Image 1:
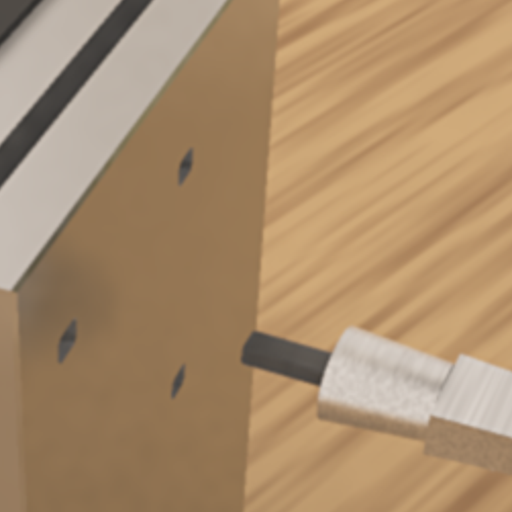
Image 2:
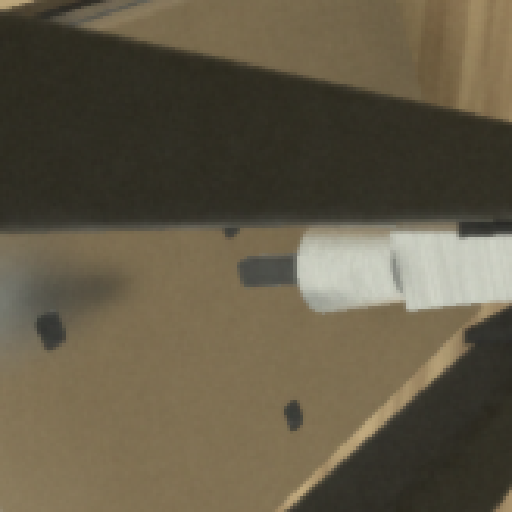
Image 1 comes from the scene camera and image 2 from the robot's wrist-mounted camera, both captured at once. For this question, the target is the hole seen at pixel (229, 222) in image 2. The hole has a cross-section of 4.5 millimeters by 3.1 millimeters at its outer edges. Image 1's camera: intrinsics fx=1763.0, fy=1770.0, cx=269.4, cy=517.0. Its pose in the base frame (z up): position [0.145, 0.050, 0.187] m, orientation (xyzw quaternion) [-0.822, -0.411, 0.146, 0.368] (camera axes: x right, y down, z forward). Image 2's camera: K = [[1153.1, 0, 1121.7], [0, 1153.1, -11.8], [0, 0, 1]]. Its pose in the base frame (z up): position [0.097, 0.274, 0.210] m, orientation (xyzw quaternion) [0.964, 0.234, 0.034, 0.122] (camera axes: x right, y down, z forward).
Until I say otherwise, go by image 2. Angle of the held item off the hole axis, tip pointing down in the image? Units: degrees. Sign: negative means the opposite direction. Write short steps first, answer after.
Tip at (246, 272)
30 mm back along its center line: (463, 260)
If it were straight, that would be at (461, 249)
The difference has a component of 11.1 px down in the image
At about 7.41 px/mm, that's 11.1 / 7.41 = 1.5 mm
Its tail end leans asin(1.5 / 30) = 3° that way, so its tip points up in the image
So: -3
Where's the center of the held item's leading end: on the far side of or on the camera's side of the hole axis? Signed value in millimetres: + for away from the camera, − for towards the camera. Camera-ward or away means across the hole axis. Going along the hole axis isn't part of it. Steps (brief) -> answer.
Image 2: tip at (246, 272), hole at (229, 222)
Image 1: tip at (247, 346), hole at (178, 381)
Let g be the gap along the axis, d the offset away from image 2's camera, and s the offset downward in image 2
s ≈ 7.1 mm
In image 2 it looks 1.8 mm out along the axis: 0.77 g + 0.63 d - 0.01 s = 1.8
In image 1 it looks -5.6 mm across the axis (down is positive): 0.95 d + 0.31 s = -5.6
Solving: g = 9.1 mm, d = -8.2 mm
So: -8.2
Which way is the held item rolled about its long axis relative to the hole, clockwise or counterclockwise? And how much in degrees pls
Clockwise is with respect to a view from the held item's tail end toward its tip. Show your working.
Across its tip, its midline runs from (243, 258) to (250, 285)
Matched to the hole, that would run from (242, 258) to (250, 285)
So it's rolled about 1° clockwise
So: 1 degree clockwise
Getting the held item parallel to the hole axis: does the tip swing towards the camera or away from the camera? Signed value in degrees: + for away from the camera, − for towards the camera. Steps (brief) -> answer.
If it were straight, the held item would be seen about 51° from end-on
It's seen about 53° from end-on
Its tail end leans 53 - 51 = 2° away from the camera, so its tip points towards the camera
So: +2
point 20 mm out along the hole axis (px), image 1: (341, 423)
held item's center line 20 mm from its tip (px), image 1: (418, 396)
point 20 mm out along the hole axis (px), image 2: (364, 208)
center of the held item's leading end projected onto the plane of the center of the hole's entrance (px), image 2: (181, 278)
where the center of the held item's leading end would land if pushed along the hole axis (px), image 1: (170, 327)
